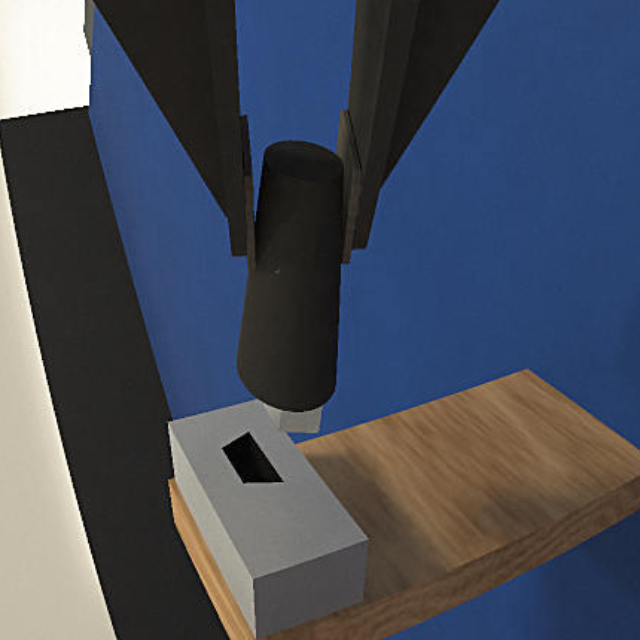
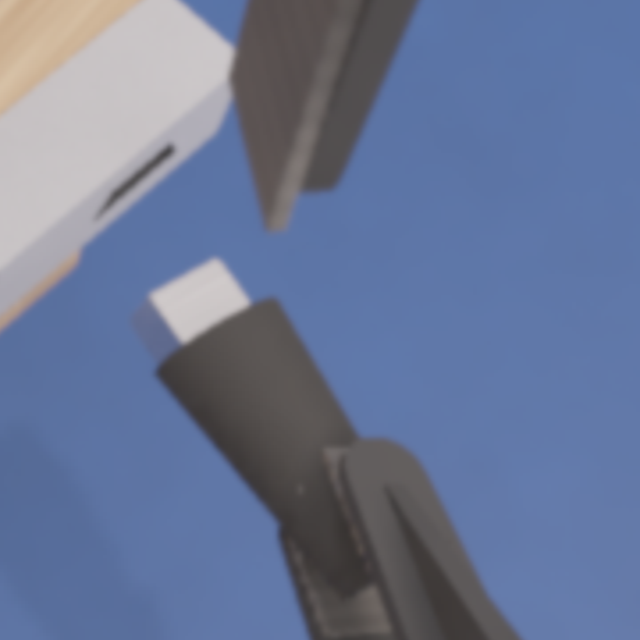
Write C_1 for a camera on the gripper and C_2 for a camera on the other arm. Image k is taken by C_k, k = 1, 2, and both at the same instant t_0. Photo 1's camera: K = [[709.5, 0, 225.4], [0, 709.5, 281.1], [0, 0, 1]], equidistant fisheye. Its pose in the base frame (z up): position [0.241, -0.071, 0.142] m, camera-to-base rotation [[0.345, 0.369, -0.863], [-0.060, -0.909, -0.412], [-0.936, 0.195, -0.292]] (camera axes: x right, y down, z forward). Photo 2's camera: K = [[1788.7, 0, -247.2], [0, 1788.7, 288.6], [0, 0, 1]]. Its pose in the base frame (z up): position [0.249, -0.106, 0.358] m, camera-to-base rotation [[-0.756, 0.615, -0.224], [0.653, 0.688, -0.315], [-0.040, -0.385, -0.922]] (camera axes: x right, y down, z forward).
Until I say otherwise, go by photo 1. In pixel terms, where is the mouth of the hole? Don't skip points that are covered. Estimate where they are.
[248, 460]

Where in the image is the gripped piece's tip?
[282, 406]

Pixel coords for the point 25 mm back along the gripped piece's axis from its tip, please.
[291, 306]

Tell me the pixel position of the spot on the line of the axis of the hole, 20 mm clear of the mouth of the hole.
[244, 382]

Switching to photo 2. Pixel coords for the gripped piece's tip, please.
[179, 285]

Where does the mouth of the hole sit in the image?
[137, 177]

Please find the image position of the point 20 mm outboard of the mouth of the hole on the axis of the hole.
[230, 263]

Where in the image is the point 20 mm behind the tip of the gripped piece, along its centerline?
[253, 389]

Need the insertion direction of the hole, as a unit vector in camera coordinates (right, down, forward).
[-0.65, -0.69, 0.32]

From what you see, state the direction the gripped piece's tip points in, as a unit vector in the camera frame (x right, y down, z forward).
[-0.48, -0.80, 0.35]

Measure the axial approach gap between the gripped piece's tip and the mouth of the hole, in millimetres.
16

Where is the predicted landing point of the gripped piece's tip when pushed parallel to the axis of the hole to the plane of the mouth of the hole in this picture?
[105, 215]

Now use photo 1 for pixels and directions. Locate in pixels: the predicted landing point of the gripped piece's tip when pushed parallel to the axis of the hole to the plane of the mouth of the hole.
[283, 469]

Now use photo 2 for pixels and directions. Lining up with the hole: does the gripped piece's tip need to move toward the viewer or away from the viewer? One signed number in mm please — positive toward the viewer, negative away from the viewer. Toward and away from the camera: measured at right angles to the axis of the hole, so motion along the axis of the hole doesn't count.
2

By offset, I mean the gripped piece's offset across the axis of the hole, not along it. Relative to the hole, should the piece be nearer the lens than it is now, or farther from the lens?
Nearer

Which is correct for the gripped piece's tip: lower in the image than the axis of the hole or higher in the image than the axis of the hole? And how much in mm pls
8 mm lower

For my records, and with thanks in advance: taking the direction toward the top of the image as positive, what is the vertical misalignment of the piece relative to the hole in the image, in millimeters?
-8 mm

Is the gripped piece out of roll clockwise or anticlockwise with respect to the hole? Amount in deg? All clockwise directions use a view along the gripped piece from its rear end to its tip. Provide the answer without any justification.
0.4° clockwise

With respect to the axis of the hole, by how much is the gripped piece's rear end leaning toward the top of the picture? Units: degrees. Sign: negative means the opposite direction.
-10.9

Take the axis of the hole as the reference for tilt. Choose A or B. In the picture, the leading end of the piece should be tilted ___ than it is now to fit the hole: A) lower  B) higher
A

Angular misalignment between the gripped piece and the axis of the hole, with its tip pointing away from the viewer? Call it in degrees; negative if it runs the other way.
5.0

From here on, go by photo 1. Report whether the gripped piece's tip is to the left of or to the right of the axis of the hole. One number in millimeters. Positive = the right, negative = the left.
7

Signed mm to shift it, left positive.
7 mm
